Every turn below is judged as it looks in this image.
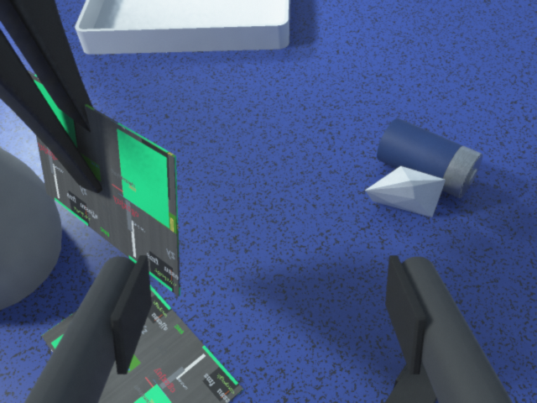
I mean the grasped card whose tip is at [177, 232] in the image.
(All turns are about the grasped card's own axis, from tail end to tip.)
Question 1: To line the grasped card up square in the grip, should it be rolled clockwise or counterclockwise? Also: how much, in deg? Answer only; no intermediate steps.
counterclockwise, 17 degrees
